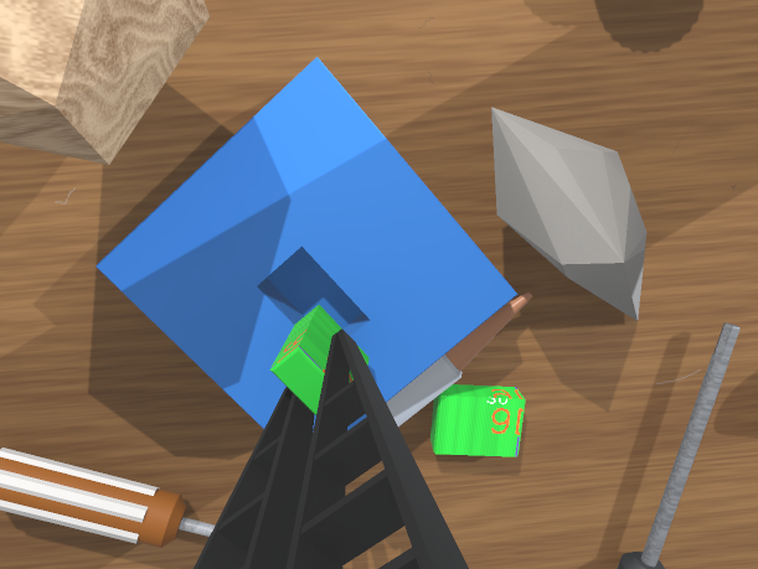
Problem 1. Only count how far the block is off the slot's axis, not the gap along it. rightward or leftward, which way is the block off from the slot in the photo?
rightward

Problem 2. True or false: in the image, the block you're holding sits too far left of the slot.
False

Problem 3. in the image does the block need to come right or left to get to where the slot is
left

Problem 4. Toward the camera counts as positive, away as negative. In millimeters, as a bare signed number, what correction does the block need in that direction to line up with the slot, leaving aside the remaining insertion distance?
8.1

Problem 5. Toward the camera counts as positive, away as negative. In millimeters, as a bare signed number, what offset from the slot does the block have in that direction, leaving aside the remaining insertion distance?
-8.1

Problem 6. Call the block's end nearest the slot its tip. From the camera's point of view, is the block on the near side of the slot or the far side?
The far side.

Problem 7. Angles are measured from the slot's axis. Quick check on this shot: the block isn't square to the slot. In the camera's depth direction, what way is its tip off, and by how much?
Toward the camera, 6°

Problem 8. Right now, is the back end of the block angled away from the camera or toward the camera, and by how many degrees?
Away from the camera, 6 degrees

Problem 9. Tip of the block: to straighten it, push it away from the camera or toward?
Away

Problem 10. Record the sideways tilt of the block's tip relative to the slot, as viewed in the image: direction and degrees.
Right, 5°
